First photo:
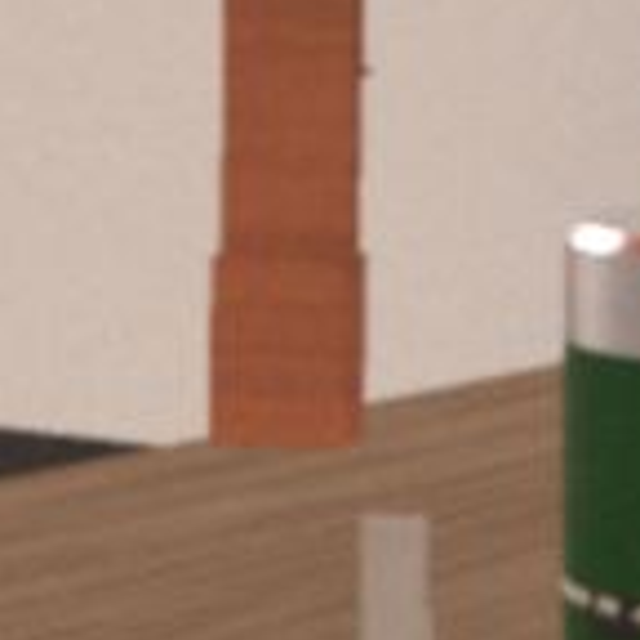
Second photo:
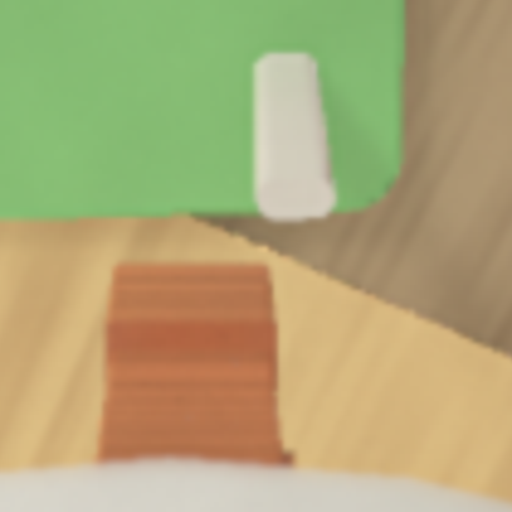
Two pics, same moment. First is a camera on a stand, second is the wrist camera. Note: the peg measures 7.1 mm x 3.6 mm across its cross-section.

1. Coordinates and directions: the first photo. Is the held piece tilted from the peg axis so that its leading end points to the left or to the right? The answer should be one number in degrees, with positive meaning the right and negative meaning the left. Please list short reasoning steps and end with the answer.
Leading end at (286, 441)
30 mm back along its center line: (291, 127)
If it were straight, that would be at (282, 128)
The difference has a component of 8.9 px to the right
At about 10.42 px/mm, that's 8.9 / 10.42 = 0.9 mm
Its back end leans asin(0.9 / 30) = 2° that way, so its leading end points to the left
=> -2

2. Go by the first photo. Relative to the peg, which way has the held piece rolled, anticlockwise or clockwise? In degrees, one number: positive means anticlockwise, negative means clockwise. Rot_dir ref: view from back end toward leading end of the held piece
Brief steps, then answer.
Across its leading end, its midline runs from (219, 438) to (355, 444)
Matched to the peg, that would run from (218, 438) to (355, 444)
So it's rolled about 2° clockwise
=> -2

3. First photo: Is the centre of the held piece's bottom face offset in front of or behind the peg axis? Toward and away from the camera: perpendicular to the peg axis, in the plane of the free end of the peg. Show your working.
The first photo: leading end at (286, 441), peg at (394, 519)
The second photo: leading end at (191, 319), peg at (295, 198)
Let g be the gap along the axis, d the offset away from the first photo's camera, and s the offset to the right in the first photo
s ≈ -10.6 mm
In the first photo it looks 7.6 mm out along the axis: 0.98 g + 0.18 d = 7.6
In the second photo it looks 9.6 mm out along the axis: 0.25 g - 0.96 d - 0.1 s = 9.6
Solving: g = 9.0 mm, d = -6.6 mm
=> In front

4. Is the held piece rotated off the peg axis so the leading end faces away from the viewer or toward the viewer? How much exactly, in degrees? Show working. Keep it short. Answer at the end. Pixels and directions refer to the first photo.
If it were straight, the held piece would be seen about 81° from end-on
It's seen about 82° from end-on
Its back end leans 82 - 81 = 1° away from the viewer, so its leading end points toward the viewer
=> Toward, 1°
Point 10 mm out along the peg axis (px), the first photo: (394, 419)
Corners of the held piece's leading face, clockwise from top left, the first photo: (206, 445), (230, 431), (365, 438), (344, 451)
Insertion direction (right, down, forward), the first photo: [0.01, 0.96, 0.28]
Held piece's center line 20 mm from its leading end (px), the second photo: (190, 391)
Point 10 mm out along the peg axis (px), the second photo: (298, 228)
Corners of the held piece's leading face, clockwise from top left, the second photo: (112, 262), (270, 262), (268, 374), (115, 374)
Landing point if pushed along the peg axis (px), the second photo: (194, 289)
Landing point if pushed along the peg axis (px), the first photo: (288, 532)
